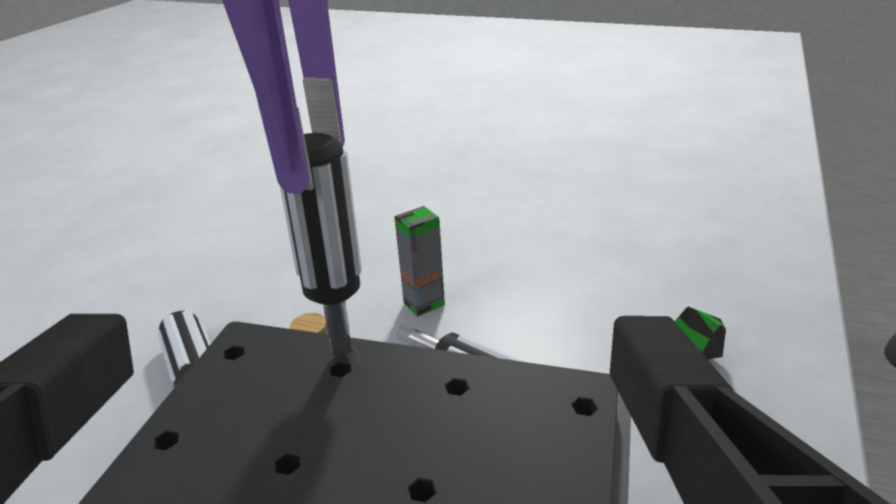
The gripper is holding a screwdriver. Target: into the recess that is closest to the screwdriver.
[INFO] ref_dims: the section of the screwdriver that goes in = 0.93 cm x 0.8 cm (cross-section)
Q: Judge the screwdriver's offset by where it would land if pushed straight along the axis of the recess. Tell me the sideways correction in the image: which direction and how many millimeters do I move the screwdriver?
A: Left, 2 mm
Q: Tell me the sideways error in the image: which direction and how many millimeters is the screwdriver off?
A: Right, 2 mm
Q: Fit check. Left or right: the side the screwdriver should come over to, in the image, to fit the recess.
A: Left
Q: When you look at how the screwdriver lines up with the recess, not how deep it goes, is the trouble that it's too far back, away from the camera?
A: Yes
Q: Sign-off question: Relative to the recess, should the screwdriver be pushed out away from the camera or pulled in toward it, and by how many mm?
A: In toward the camera, 7 mm
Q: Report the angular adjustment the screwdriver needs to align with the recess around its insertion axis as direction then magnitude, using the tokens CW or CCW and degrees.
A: CW 6
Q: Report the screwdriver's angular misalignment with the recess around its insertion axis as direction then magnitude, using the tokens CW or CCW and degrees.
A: CCW 6
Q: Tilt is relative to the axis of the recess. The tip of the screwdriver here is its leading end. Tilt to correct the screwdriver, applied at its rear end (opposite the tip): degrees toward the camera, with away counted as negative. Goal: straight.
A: 2°
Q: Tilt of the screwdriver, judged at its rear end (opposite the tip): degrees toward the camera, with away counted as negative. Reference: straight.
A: -2°
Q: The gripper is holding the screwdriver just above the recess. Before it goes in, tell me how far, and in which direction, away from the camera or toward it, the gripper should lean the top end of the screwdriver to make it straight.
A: 2 degrees, toward the camera
